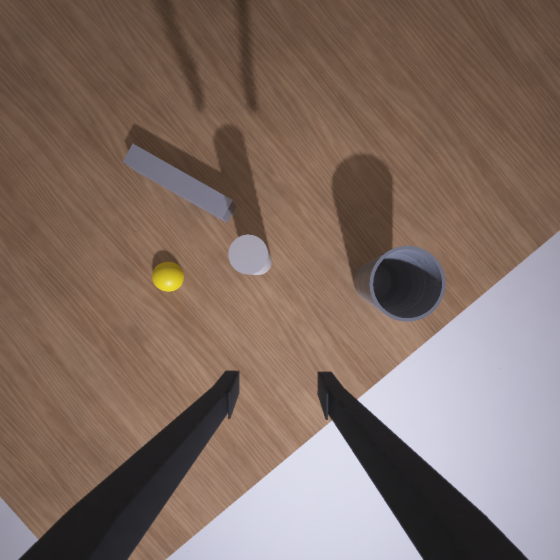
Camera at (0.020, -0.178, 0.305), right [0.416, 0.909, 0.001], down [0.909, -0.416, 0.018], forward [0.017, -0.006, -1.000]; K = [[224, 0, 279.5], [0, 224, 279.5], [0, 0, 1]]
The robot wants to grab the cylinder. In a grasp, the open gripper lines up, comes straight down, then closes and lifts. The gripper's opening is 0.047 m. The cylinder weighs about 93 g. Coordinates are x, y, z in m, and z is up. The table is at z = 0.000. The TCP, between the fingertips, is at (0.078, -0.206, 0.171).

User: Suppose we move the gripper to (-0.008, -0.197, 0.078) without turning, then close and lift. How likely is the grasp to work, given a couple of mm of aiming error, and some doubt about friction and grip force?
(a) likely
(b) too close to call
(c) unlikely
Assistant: a

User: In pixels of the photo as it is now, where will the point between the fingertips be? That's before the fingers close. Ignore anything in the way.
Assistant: (251, 258)

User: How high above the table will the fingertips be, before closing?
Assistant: 0.078 m
